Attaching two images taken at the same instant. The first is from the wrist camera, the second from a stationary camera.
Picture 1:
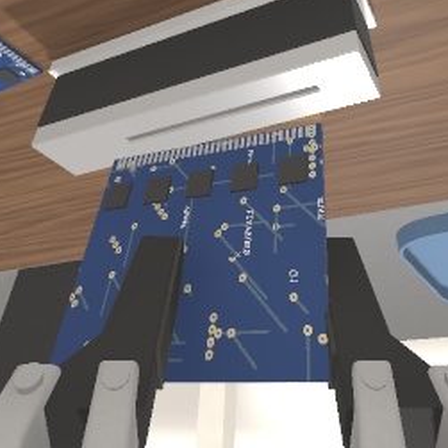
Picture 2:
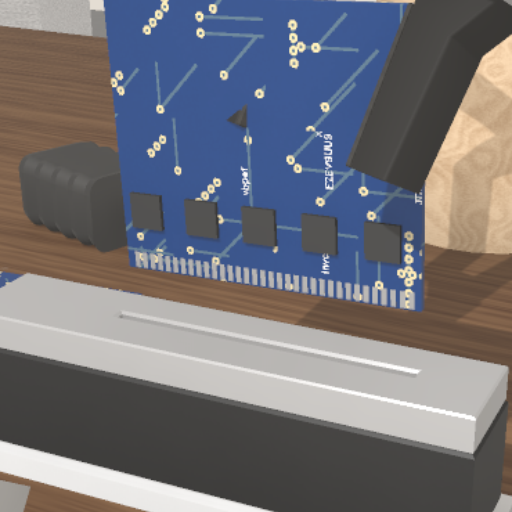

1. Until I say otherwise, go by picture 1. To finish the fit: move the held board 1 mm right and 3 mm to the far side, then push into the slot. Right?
Not yet. Swing the held board's tail end 3 degrees right, pivoting on its leading end. Twist it 3 degrees counterclockwise, as seen from its tail end. Then make that move, and slide it straight in.
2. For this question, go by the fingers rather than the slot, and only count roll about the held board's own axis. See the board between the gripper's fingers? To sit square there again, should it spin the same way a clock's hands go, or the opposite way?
It should spin the same way as a clock's hands, by 24°.
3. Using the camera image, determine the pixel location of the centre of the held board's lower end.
(211, 143)
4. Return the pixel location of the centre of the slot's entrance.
(215, 116)
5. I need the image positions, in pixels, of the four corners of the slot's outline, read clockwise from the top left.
(126, 138), (313, 87), (316, 91), (131, 142)
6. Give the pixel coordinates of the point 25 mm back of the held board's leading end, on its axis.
(198, 224)
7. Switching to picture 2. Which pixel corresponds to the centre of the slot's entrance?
(259, 342)
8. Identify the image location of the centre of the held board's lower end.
(268, 287)
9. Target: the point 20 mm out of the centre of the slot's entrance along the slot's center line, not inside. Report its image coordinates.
(257, 255)
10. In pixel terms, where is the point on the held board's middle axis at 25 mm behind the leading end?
(262, 172)
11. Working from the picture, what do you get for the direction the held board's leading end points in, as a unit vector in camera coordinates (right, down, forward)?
[0.02, 0.92, 0.38]
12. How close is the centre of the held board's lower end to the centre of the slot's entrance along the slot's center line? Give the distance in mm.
12 mm
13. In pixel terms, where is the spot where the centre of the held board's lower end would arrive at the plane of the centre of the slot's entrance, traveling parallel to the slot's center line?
(269, 337)
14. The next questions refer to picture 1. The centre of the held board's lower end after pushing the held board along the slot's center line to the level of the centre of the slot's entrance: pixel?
(214, 111)
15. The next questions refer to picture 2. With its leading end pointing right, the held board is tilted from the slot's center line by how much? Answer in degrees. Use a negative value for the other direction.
2
